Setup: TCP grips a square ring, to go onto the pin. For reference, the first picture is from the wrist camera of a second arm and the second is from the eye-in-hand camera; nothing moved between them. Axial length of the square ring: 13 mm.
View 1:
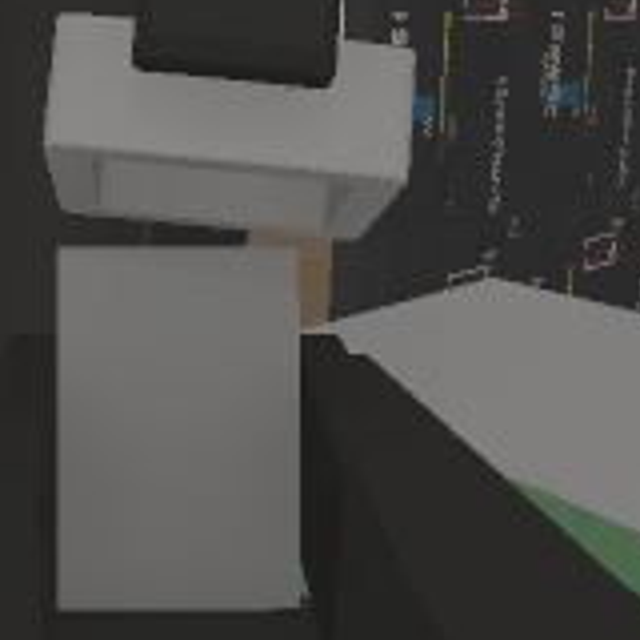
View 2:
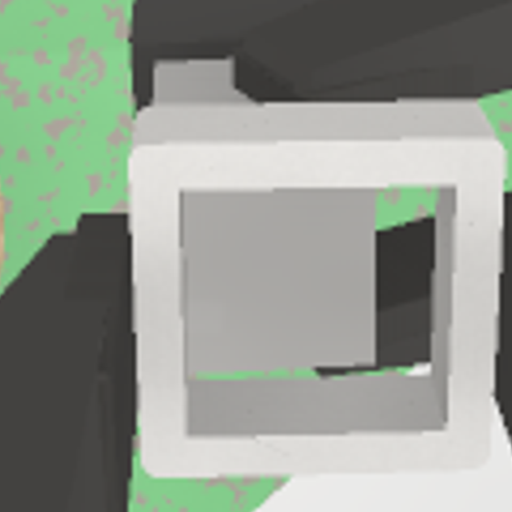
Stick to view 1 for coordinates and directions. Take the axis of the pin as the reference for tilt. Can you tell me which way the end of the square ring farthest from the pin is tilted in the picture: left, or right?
Right
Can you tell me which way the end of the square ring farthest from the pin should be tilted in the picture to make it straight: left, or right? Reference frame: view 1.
Left
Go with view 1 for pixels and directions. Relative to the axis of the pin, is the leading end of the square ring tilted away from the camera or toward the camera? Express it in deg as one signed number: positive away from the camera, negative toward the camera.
-0.7
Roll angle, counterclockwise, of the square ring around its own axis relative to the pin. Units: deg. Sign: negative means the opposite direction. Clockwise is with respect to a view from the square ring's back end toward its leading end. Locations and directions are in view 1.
-1.9
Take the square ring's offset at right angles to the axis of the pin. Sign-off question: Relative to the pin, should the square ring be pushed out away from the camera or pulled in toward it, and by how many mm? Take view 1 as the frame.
Out away from the camera, 4.1 mm
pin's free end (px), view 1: (172, 263)
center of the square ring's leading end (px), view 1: (217, 197)
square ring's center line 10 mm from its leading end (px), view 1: (225, 102)
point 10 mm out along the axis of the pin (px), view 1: (171, 168)
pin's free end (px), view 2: (265, 276)
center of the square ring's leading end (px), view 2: (310, 264)
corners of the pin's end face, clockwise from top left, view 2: (147, 182), (374, 170), (375, 364), (162, 375)
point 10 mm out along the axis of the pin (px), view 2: (269, 324)
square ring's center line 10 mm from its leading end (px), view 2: (316, 304)
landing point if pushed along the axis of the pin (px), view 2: (306, 236)
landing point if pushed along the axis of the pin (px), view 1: (218, 257)
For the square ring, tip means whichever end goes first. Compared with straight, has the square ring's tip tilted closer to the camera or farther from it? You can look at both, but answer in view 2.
Farther from the camera.
